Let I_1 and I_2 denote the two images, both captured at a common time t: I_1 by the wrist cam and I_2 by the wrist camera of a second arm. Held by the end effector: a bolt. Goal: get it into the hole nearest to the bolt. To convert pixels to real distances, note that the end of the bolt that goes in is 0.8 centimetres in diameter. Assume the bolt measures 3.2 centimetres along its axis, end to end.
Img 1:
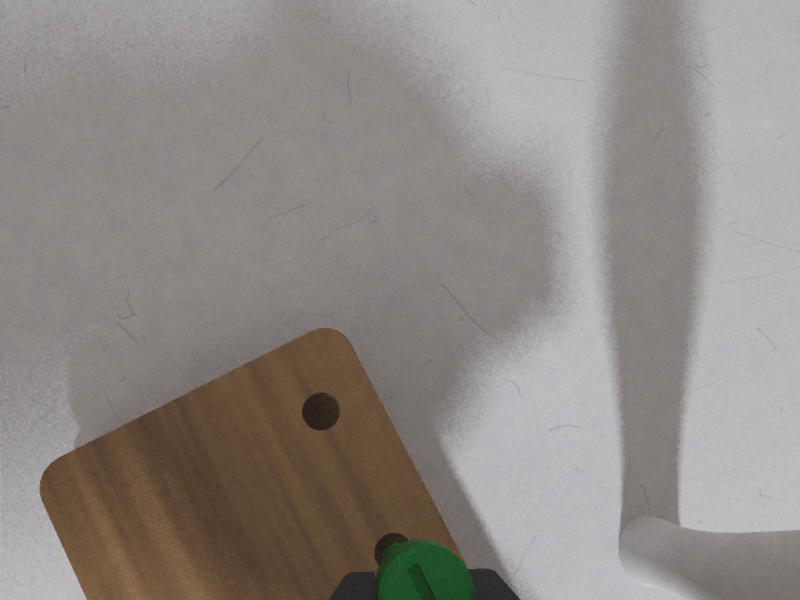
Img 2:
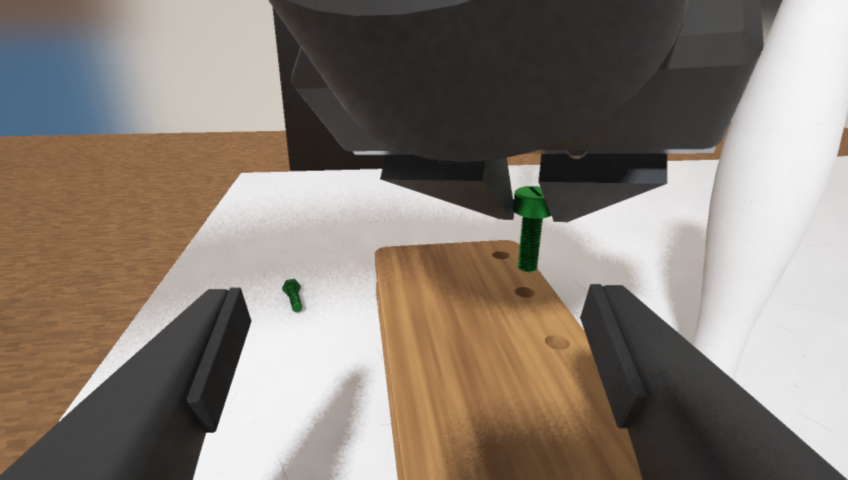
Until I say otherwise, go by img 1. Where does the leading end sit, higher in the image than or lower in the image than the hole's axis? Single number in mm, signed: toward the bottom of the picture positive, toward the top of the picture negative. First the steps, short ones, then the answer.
Leading end at [400, 562], hole at [393, 553]
Gap along the axis ≈ 11.2 mm
Pushed straight in, it lands at [393, 553]
Its miss has a component of 0.4 px toward the bottom of the picture
Scale that way ≈ 4.91 px/mm
Offset = 0.4 / 4.91 = 0.1 mm
Final answer: 0.1
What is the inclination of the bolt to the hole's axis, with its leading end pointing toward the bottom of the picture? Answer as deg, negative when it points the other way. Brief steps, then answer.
Leading end at [400, 562]
30 mm back along its center line: [425, 594]
If it were straight, that would be at [425, 594]
The difference has a component of 0.1 px toward the bottom of the picture
At about 6.74 px/mm, that's 0.1 / 6.74 = 0.0 mm
Its rear end leans asin(0.0 / 30) = 0° that way
Final answer: 0
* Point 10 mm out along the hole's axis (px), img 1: [399, 560]
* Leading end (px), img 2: [527, 267]
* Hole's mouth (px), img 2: [524, 292]
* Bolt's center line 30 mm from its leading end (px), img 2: [534, 196]
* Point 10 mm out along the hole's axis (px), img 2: [527, 270]
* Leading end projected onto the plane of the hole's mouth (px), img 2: [524, 292]
